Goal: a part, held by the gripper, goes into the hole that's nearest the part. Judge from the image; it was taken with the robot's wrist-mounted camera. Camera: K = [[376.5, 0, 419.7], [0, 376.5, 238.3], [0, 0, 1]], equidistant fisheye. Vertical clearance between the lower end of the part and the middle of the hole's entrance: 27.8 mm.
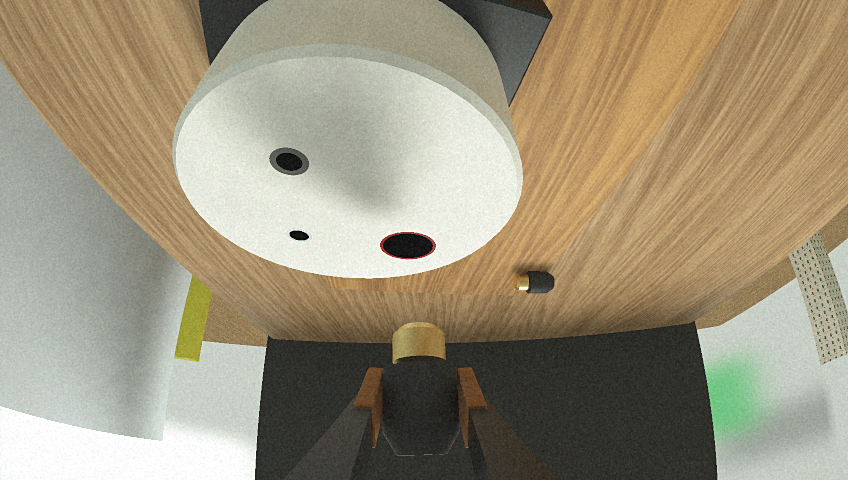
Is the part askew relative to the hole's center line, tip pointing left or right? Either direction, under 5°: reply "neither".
neither
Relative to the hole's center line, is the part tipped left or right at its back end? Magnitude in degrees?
Right, 1°
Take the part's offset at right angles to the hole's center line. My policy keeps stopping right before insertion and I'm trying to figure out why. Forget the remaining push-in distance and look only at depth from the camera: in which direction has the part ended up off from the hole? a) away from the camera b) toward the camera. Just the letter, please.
a
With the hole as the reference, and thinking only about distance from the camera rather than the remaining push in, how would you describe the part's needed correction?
Closer to the camera
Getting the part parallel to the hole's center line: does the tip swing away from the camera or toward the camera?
Toward
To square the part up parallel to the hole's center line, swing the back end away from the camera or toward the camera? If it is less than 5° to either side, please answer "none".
none
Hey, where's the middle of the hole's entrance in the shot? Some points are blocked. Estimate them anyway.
(407,246)
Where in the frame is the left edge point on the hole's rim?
(382,246)
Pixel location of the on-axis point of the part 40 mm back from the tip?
(421,453)
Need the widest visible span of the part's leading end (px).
36 px
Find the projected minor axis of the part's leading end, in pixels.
12 px
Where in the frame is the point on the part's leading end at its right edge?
(436,328)
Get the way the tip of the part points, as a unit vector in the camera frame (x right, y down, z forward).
[-0.03, -0.84, 0.55]
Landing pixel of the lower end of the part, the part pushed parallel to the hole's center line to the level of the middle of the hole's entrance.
(418,252)
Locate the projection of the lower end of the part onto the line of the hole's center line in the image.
(406,324)
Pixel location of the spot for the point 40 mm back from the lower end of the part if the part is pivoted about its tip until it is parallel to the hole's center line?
(418,453)
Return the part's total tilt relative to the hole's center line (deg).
3°
